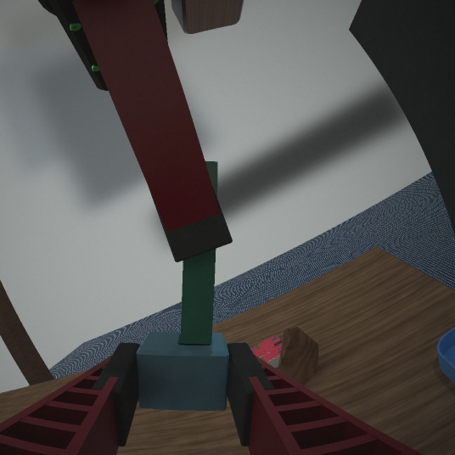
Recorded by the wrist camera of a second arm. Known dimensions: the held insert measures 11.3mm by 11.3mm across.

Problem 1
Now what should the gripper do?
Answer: Turn the held insert 2.8° clockwise, as seen from its back end. Then guide it straight in.
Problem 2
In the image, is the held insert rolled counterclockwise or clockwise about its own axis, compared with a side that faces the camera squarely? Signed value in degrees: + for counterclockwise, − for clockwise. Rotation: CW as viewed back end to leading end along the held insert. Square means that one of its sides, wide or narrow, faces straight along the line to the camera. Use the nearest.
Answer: 2.7
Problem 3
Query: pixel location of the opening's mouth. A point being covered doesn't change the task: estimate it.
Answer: [195, 339]
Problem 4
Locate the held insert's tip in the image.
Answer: [195, 338]
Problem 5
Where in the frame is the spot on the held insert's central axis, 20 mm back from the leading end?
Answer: [197, 287]
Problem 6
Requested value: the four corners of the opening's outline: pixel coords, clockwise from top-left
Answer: [181, 335], [210, 335], [211, 344], [179, 344]
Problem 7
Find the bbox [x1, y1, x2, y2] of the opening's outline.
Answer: [179, 335, 211, 344]
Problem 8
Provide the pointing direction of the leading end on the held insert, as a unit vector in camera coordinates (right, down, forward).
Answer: [-0.03, 1.00, 0.00]
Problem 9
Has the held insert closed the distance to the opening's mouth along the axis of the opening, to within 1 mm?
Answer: Yes
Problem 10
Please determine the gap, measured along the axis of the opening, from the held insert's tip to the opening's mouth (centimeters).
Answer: 0.04
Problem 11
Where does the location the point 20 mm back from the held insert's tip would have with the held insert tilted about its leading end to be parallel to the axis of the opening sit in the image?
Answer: [195, 287]
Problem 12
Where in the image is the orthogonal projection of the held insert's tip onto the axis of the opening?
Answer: [195, 338]
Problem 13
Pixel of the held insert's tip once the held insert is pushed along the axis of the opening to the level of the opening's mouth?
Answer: [195, 339]
